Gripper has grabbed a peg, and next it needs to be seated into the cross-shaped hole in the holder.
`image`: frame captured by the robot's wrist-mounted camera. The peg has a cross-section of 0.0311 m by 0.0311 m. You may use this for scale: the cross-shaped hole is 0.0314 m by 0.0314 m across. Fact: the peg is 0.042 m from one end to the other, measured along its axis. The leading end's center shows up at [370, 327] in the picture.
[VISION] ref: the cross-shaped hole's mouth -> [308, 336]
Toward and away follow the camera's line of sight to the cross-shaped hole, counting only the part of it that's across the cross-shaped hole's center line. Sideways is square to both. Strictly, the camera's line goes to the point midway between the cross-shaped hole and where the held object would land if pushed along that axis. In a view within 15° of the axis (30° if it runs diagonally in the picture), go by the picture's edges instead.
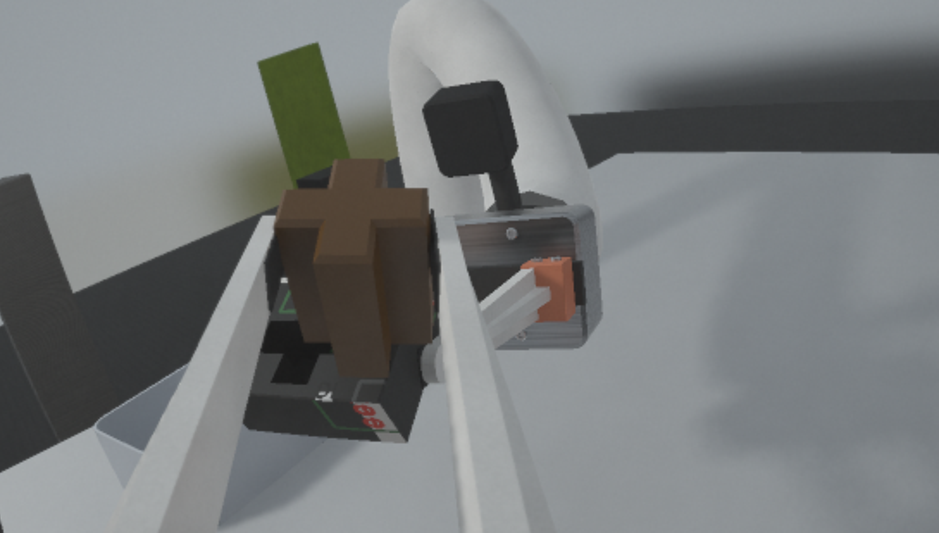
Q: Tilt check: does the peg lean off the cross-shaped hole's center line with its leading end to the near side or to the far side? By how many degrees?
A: 12° to the far side
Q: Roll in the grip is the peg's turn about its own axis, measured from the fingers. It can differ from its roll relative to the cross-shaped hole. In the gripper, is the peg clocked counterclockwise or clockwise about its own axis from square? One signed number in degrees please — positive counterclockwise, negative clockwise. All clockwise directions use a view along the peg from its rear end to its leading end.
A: -4
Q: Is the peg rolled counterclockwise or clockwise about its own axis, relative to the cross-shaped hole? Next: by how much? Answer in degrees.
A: 12° counterclockwise
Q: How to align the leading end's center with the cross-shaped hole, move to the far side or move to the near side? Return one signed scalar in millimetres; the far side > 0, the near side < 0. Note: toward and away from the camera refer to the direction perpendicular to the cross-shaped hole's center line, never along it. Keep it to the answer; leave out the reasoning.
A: 18.0
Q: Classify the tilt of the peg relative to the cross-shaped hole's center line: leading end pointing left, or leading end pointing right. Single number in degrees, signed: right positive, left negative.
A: -13
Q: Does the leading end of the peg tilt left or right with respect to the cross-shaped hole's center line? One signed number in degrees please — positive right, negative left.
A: -13
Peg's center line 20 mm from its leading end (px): [361, 273]
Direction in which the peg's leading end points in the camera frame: [0.06, 0.71, 0.71]
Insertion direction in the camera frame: [0.35, 0.71, 0.61]
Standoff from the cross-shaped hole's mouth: 7.2 mm
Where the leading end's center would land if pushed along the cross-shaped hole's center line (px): [380, 345]
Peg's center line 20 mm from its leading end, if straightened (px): [336, 272]
